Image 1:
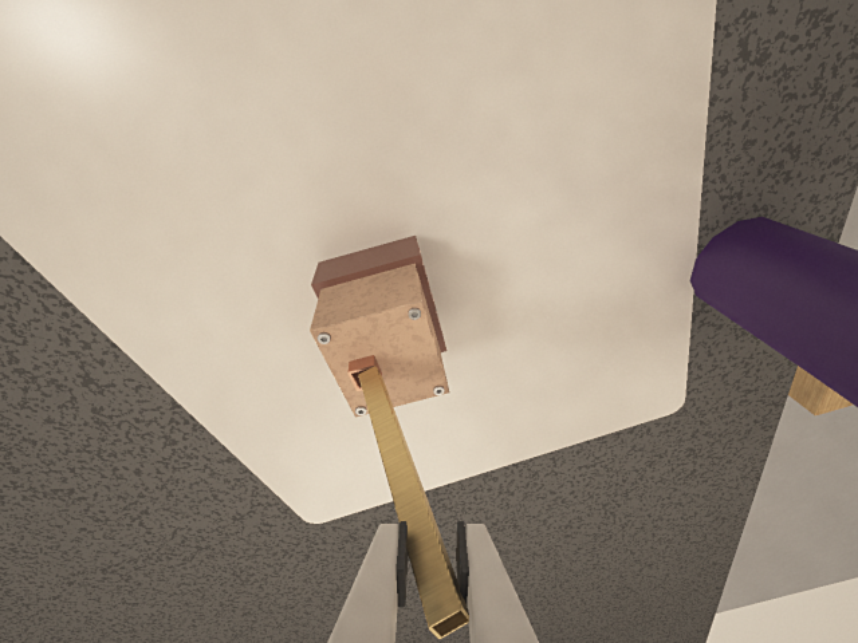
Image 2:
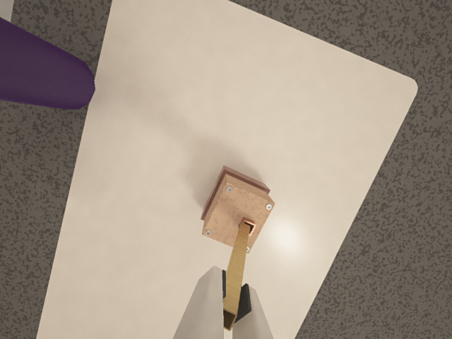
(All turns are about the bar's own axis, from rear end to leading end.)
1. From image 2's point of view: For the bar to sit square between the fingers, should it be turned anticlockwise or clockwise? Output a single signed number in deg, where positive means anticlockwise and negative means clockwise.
-19.2

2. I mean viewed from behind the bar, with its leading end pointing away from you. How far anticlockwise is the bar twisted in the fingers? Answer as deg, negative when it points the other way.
19.2
